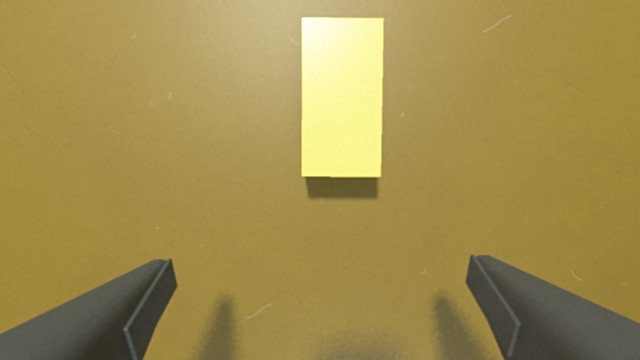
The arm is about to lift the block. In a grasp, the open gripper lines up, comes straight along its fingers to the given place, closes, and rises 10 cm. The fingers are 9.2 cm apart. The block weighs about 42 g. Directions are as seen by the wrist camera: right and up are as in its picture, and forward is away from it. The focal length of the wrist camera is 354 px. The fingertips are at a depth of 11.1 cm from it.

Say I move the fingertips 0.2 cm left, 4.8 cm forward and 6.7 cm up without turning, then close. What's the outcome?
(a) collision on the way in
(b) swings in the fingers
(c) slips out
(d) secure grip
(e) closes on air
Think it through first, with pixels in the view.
Open fingertips: (213, 96) and (418, 93)
Their height above the table: 0.7 cm
Way in: clear.
The fingers overlap it by 1.8 cm from their tips.
Width at the pads: 3.2 cm
Once gripped, the pads press on it head-on.
Weight: about 42 g
Center of mass: (340, 102)
The pads can hold that.
Answer: d

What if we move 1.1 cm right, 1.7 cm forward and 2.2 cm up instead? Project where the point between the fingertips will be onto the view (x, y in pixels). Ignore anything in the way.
(351, 197)

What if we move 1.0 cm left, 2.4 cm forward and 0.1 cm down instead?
(294, 256)
